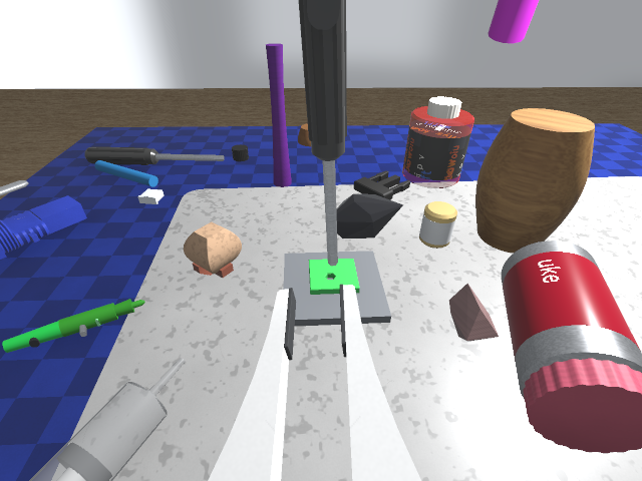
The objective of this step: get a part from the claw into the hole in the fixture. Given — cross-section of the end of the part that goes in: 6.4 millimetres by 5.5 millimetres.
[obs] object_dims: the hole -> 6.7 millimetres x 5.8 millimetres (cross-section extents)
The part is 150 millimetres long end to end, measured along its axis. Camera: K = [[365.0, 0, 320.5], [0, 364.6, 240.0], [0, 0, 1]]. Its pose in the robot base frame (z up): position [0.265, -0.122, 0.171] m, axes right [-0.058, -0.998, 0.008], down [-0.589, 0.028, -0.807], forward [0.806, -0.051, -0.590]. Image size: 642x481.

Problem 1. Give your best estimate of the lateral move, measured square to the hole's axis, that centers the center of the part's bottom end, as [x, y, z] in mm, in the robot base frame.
[-0.1, 1.4, 0.0]
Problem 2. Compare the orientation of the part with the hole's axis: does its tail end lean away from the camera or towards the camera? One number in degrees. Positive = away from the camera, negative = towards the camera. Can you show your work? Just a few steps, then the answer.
If it were straight, the part would be seen about 50° from end-on
It's seen about 48° from end-on
Its tail end leans 50 - 48 = 2° towards the camera, so its tip points away from the camera
Answer: -2
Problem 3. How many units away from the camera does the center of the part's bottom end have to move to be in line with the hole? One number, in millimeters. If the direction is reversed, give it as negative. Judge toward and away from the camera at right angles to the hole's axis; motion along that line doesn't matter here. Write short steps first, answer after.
Tip at (332, 263), hole at (330, 276)
Gap along the axis ≈ 10.8 mm
Pushed straight in, it lands at (332, 276)
Its miss has a component of 0.2 px away from the camera
Scale that way ≈ 1.03 px/mm
Offset = 0.2 / 1.03 = 0.2 mm
Answer: -0.2
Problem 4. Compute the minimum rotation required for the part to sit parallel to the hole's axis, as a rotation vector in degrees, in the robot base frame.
[3, 3, 0]
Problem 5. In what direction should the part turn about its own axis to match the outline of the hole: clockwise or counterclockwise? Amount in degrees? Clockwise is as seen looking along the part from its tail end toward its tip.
Hard to tell from this view: probably between 25° clockwise and 11° counterclockwise. A closer look or another angle would help.
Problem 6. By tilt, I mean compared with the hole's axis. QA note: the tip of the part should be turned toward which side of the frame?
Left
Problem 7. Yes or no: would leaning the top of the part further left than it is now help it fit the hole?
no
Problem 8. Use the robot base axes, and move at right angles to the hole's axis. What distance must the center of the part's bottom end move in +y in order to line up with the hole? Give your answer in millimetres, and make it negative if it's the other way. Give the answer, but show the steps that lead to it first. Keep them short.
Move right ≈ -1.4 mm, along [-0.10, -0.99, 0.00]
Move away from the camera ≈ -0.2 mm, along [0.99, -0.10, 0.00]
y: -1.4 × -0.99 + -0.2 × -0.1 = 1.4 mm
Answer: 1.4
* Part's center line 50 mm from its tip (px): (330, 195)
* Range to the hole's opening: 23.7 cm
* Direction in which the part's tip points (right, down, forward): [0.05, 0.78, 0.63]
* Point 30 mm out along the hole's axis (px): (331, 238)
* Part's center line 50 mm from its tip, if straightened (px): (335, 193)
